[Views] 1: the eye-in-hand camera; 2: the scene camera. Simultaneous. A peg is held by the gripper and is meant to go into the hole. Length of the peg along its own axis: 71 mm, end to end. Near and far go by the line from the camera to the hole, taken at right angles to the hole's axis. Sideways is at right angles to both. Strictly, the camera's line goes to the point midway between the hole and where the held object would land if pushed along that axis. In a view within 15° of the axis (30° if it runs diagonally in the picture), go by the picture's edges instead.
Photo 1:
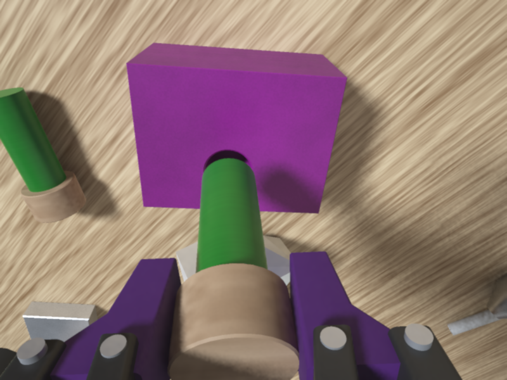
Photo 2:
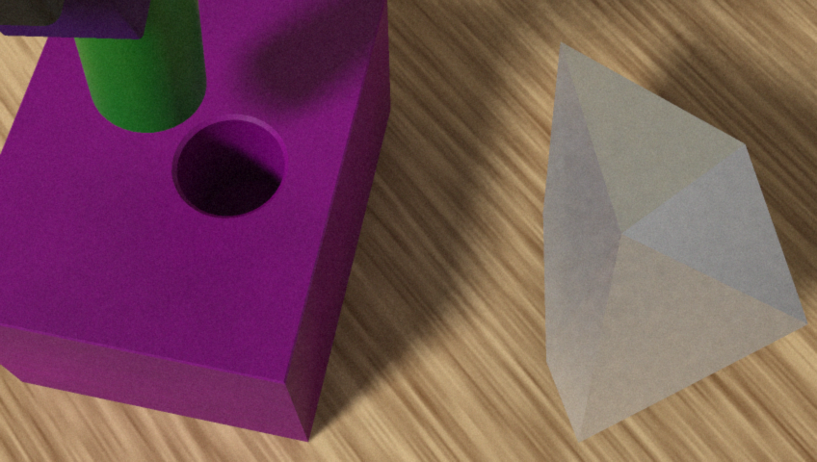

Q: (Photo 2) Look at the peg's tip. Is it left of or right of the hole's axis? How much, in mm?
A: 9 mm left

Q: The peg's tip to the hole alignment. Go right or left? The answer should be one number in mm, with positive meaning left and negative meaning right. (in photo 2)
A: -9

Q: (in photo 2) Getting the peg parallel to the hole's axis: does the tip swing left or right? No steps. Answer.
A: Right

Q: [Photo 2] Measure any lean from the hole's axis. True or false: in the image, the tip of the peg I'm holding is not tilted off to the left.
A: False

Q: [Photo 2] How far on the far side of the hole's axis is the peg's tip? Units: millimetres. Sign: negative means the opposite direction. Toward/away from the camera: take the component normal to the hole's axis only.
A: 7

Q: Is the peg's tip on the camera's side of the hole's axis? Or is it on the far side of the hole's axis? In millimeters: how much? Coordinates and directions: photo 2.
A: 7 mm to the far side
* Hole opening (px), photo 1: [228, 172]
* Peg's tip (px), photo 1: [228, 180]
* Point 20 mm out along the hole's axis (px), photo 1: [227, 195]
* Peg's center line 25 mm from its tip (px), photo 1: [230, 226]
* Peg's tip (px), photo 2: [148, 83]
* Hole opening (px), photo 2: [230, 165]
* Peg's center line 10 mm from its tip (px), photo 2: [142, 51]
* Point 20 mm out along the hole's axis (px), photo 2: [213, 115]
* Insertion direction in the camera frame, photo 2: [0.00, 0.40, 0.92]
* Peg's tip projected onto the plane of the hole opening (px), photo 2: [178, 152]
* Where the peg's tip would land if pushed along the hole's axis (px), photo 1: [230, 150]

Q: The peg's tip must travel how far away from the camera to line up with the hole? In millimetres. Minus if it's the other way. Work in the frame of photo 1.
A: 11

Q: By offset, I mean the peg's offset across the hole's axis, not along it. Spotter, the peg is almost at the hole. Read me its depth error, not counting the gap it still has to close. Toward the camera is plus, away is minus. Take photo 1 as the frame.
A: +11 mm
